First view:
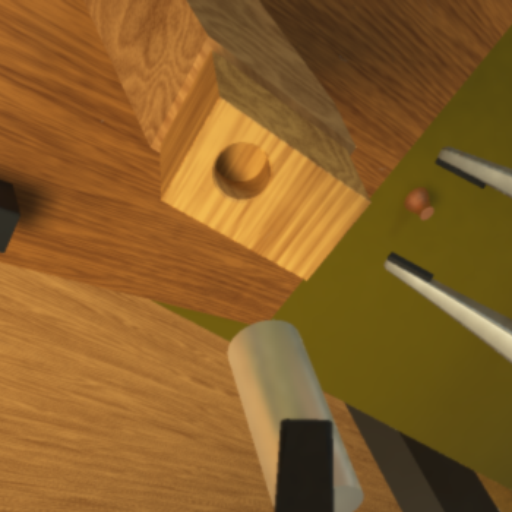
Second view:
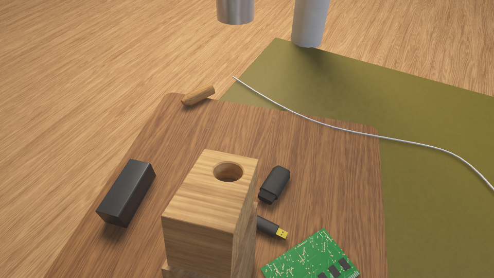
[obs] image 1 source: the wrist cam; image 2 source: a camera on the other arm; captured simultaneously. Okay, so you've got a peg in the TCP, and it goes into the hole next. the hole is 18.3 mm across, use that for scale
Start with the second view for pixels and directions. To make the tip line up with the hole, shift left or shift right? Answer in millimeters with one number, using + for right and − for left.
-1

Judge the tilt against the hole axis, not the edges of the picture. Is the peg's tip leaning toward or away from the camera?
It's leaning away from the camera.

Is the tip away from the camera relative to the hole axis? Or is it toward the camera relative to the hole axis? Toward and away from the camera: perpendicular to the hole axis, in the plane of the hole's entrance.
Away

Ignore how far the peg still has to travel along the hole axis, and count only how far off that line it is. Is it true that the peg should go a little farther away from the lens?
No
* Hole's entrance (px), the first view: (243, 173)
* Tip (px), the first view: (264, 347)
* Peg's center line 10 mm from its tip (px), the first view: (276, 381)
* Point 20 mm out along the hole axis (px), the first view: (249, 205)
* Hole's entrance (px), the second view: (228, 171)
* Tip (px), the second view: (235, 17)
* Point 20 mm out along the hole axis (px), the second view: (229, 143)
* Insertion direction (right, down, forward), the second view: [-0.07, 0.84, 0.54]
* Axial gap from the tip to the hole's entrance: 86 mm
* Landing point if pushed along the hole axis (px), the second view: (229, 167)
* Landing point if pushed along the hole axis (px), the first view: (232, 168)

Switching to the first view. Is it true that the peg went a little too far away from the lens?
No

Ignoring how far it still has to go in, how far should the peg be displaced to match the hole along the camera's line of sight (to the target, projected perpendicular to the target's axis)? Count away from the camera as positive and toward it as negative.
+2 mm

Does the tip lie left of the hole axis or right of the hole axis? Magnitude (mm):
3 mm left

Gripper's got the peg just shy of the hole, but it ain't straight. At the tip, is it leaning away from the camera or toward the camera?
Toward

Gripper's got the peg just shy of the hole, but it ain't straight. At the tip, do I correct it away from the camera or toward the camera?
Away
